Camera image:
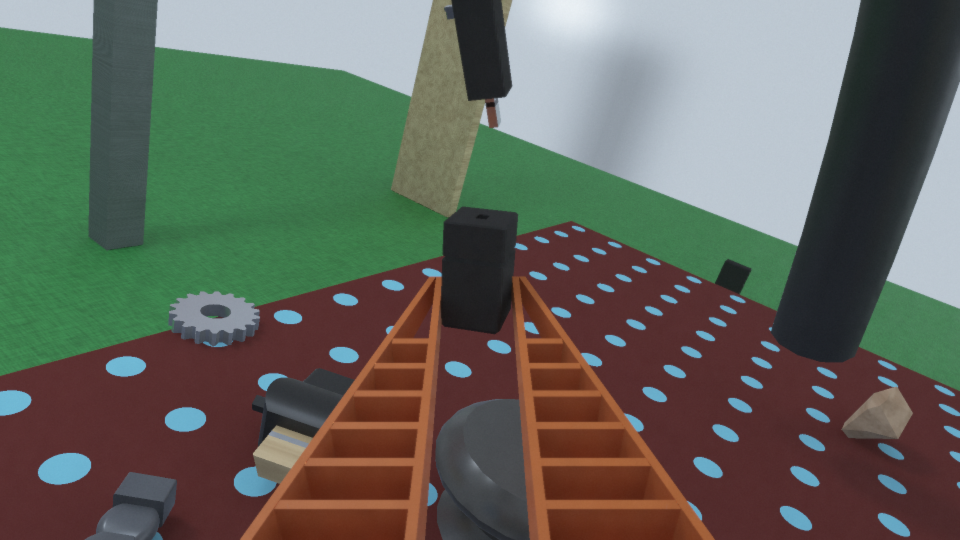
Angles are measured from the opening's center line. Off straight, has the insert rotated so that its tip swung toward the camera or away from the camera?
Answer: Away from the camera
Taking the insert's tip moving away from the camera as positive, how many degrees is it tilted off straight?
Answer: 12°
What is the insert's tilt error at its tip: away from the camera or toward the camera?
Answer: The tip is off by 12° away from the camera.
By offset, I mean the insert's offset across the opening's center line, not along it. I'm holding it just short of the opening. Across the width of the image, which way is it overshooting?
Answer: To the right.
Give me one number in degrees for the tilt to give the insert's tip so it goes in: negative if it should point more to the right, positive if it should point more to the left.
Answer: +12°
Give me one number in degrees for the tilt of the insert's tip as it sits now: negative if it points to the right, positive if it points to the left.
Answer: -12°
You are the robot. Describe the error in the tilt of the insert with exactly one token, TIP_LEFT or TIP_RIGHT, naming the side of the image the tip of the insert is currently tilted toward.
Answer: TIP_RIGHT
